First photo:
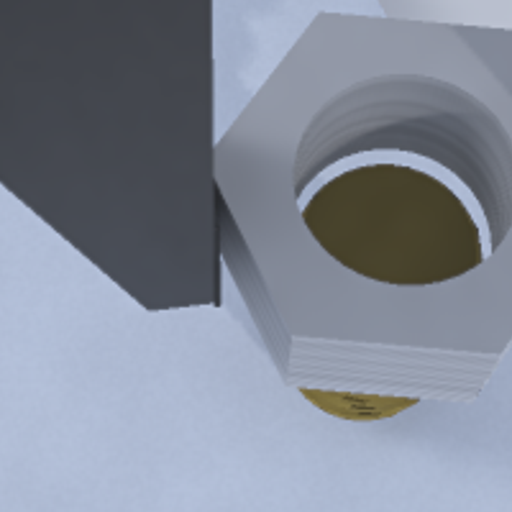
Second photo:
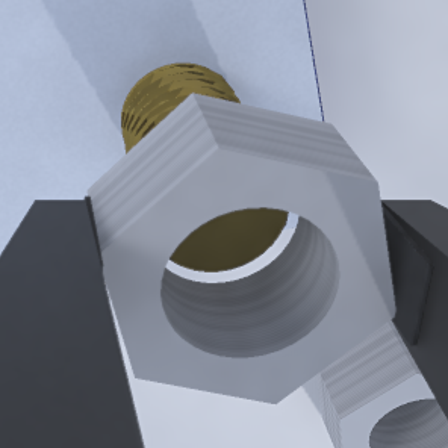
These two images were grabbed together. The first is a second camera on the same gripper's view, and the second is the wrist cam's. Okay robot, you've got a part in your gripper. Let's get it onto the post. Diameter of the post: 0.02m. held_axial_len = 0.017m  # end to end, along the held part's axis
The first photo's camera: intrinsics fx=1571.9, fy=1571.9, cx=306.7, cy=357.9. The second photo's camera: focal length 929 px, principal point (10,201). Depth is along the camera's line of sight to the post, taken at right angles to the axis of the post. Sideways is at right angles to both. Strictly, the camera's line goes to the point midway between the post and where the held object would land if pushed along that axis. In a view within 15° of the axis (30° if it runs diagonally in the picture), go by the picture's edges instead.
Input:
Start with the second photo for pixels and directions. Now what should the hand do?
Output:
It's lined up and straight, so push it straight on.
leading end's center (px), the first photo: (389,243)
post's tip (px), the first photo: (387,248)
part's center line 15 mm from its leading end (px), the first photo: (405,186)
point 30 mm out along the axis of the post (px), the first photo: (422,122)
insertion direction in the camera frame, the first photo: [-0.05, 0.28, 0.96]
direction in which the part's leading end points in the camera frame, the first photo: [-0.05, 0.29, 0.96]
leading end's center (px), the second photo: (220,216)
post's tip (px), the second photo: (218,213)
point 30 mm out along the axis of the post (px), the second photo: (274,348)
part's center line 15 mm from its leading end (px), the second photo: (245,276)
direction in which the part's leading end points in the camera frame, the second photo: [0.00, -0.46, 0.89]
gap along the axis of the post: 1.1 mm
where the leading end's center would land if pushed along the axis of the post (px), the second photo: (219,213)
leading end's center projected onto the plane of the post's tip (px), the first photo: (388,247)
